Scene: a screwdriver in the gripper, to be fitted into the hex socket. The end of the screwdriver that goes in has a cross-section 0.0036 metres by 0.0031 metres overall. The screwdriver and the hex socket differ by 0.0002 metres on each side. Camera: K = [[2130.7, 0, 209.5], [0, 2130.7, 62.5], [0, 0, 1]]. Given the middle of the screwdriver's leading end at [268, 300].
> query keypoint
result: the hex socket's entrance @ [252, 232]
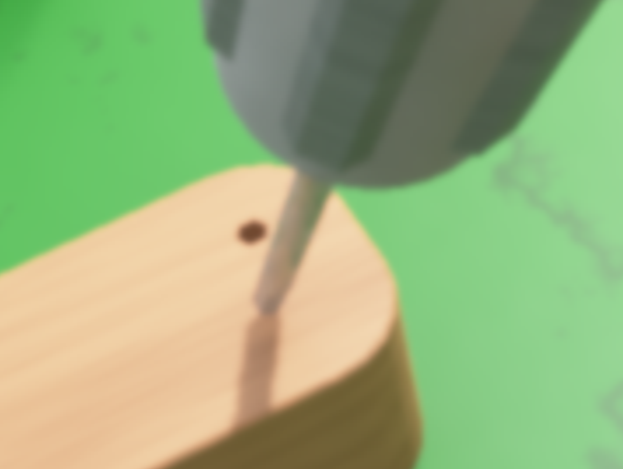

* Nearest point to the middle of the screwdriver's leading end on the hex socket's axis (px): [249, 221]
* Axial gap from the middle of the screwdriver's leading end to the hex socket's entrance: 1.8 mm
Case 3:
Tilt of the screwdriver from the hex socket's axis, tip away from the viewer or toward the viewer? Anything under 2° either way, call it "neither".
Away
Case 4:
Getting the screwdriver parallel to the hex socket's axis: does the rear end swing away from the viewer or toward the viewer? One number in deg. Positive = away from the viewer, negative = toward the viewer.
30
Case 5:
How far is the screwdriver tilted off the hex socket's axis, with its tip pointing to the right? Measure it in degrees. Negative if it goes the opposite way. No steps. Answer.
-7
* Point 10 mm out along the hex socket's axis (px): [235, 170]
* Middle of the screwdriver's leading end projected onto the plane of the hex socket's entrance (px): [271, 311]
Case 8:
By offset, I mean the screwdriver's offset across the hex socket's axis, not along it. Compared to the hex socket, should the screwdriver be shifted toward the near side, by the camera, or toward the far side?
Toward the far side, 11.5 mm.
